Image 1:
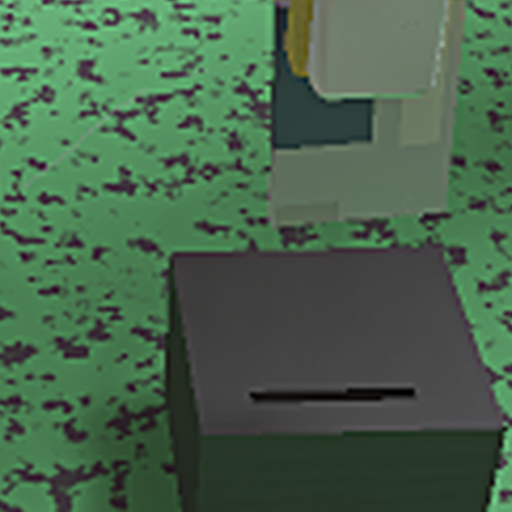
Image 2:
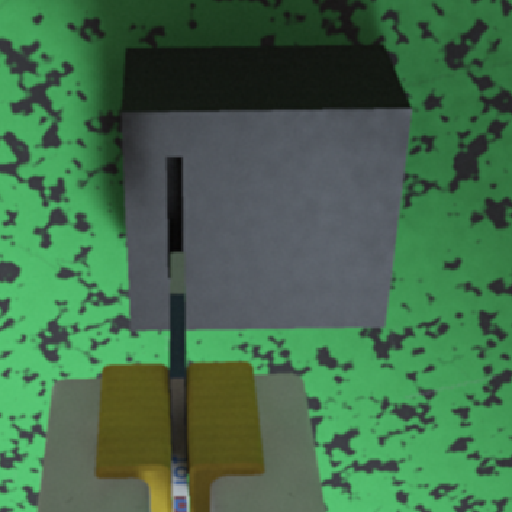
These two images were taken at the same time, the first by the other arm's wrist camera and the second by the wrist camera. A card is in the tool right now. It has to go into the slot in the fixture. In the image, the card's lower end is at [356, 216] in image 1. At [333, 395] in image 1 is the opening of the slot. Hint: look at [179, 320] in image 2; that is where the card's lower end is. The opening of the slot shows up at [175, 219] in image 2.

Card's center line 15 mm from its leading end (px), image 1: [362, 118]
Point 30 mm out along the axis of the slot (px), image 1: [357, 218]
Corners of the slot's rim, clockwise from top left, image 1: [249, 391], [413, 387], [417, 399], [252, 403]
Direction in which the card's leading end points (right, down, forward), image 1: [0.06, 0.70, 0.71]
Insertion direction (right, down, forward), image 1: [-0.01, 0.72, 0.70]
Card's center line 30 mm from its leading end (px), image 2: [179, 444]
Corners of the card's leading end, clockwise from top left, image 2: [170, 252], [184, 251], [187, 384], [173, 385]
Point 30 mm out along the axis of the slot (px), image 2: [177, 320]
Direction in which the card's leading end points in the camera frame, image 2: [0.00, -0.51, 0.86]
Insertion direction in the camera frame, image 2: [-0.01, -0.57, 0.82]
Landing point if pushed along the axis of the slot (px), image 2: [176, 219]
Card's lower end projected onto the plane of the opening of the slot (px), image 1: [332, 394]
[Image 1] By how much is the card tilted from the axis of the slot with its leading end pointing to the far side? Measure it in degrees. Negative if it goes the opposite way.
2
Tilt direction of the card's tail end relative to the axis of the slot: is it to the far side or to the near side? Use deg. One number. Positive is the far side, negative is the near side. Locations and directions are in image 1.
-2
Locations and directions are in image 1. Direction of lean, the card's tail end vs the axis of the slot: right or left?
Left
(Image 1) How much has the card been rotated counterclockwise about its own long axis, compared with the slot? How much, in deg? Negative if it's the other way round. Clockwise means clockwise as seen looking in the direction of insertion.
1
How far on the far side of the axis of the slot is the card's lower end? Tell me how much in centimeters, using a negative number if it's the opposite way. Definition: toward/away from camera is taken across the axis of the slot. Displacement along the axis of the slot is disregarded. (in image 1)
0.0
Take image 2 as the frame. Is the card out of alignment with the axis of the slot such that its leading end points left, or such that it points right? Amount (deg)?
Right, 1°
